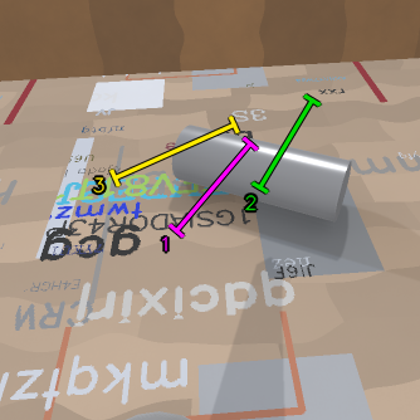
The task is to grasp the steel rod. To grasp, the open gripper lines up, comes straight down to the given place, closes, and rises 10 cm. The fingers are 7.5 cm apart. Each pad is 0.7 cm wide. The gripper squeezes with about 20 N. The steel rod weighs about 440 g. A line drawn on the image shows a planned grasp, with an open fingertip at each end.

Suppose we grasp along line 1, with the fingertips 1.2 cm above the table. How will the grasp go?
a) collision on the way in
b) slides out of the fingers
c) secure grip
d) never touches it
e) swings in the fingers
c
